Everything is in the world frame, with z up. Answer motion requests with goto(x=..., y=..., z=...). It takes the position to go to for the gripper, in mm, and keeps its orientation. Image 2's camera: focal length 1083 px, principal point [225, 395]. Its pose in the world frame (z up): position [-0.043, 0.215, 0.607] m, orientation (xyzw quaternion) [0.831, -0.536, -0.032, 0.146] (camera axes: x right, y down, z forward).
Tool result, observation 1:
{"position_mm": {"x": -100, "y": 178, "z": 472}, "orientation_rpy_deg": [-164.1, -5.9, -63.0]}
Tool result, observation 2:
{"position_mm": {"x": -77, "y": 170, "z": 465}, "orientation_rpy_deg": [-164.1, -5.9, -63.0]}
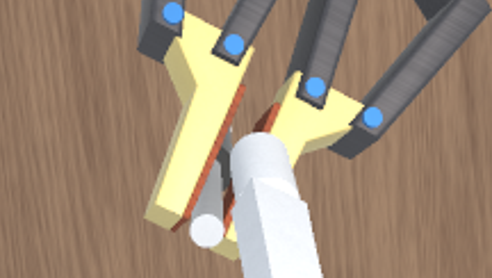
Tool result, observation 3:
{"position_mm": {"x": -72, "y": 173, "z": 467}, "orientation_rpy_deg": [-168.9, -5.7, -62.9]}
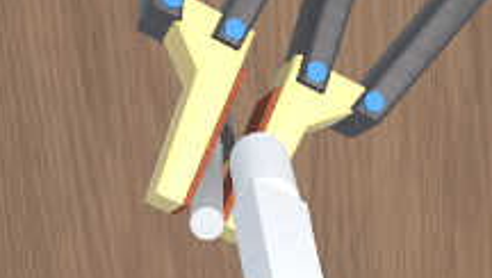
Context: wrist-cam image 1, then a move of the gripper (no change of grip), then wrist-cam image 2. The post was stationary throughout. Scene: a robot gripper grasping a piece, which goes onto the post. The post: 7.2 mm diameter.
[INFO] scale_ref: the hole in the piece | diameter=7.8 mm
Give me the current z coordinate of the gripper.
467

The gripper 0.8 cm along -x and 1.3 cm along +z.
goto(x=-80, y=173, z=480)

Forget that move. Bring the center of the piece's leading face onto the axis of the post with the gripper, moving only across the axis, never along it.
goto(x=-92, y=175, z=463)
